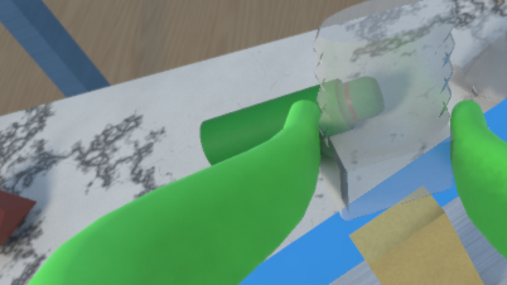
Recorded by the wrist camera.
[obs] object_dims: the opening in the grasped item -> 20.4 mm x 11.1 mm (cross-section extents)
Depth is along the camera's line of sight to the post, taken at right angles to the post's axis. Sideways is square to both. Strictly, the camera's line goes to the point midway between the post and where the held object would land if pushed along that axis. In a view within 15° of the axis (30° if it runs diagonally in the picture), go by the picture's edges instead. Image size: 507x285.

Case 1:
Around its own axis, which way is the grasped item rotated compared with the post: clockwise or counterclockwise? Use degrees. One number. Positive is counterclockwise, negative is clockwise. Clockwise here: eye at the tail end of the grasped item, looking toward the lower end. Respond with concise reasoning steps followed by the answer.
Across its lower end, its midline runs from (331, 197) to (438, 164)
Matched to the post, that would run from (333, 200) to (436, 160)
So it's rolled about 5° clockwise
Final answer: -5

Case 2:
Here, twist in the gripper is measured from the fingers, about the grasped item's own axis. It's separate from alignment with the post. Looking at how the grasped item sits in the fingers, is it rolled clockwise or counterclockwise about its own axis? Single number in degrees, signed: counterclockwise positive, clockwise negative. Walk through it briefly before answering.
Across its lower end, its midline runs from (331, 197) to (438, 164)
Square in the fingers, that would run from (328, 180) to (444, 180)
So it's rolled about 22° counterclockwise
Final answer: 22

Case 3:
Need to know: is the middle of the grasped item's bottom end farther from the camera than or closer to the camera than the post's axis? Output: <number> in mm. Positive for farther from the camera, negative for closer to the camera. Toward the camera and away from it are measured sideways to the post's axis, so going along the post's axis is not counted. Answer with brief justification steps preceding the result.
Lower end at (386, 180), post at (396, 224)
Gap along the axis ≈ 12.6 mm
Pushed straight on, it lands at (407, 216)
Its miss has a component of 1.3 px farther from the camera
Scale that way ≈ 3.45 px/mm
Offset = 1.3 / 3.45 = 0.4 mm
Final answer: 0.4

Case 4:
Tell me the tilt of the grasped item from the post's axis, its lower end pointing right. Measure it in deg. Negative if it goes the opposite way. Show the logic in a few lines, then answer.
Lower end at (386, 180)
30 mm back along its center line: (386, 71)
If it were straight, that would be at (327, 80)
The difference has a component of 54.4 px right
At about 5.45 px/mm, that's 54.4 / 5.45 = 10.0 mm
Its tail end leans asin(10.0 / 30) = 19° that way, so its lower end points left
Final answer: -19

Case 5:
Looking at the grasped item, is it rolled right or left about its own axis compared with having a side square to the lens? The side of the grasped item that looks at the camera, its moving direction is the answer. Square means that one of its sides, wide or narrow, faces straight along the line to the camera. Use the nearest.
Right
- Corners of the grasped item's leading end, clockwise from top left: (319, 172), (424, 140), (453, 188), (344, 223)
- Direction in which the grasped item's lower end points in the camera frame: [0.00, 0.70, 0.72]
